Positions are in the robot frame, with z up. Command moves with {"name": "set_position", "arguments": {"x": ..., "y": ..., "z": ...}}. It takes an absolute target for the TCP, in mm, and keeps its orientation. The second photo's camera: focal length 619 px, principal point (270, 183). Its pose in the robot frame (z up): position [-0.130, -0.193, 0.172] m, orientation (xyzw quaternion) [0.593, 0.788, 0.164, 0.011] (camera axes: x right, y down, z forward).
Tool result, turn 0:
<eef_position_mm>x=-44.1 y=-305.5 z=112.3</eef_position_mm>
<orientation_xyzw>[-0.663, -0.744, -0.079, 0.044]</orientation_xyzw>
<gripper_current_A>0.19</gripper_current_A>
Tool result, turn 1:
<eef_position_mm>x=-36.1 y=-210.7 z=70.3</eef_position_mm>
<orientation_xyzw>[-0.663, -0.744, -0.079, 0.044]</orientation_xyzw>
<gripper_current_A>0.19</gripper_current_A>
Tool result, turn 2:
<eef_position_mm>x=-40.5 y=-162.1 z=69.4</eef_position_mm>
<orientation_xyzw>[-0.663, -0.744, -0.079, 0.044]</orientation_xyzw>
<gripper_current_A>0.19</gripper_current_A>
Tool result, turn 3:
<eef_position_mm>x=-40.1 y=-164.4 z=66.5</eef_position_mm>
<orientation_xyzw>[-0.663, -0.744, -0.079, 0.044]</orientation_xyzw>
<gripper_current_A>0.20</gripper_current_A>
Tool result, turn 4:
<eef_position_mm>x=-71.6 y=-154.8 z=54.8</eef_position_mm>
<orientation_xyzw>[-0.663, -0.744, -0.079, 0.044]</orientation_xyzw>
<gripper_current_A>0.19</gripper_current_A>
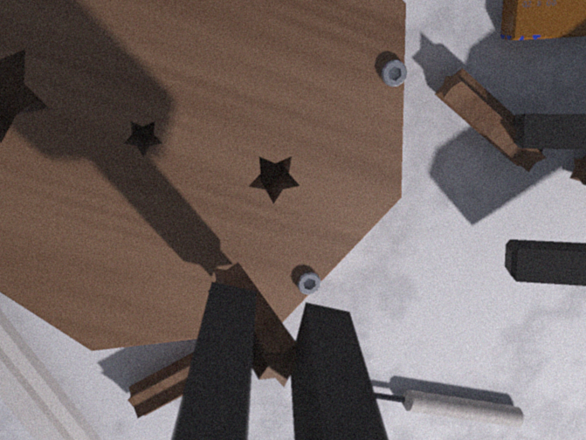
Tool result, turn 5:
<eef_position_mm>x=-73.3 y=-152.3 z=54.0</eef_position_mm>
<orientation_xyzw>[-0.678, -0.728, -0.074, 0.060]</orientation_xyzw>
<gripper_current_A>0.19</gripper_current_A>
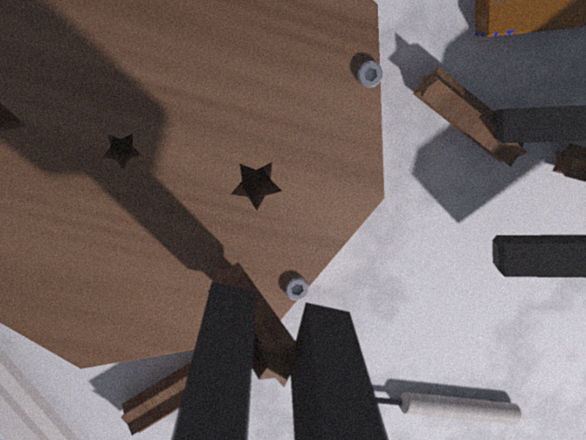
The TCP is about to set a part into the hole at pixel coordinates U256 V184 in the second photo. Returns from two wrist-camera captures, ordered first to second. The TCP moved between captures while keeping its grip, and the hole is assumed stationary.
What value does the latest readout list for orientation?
[-0.678, -0.728, -0.074, 0.060]
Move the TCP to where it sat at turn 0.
{"name": "set_position", "arguments": {"x": -44.1, "y": -305.5, "z": 112.3}}
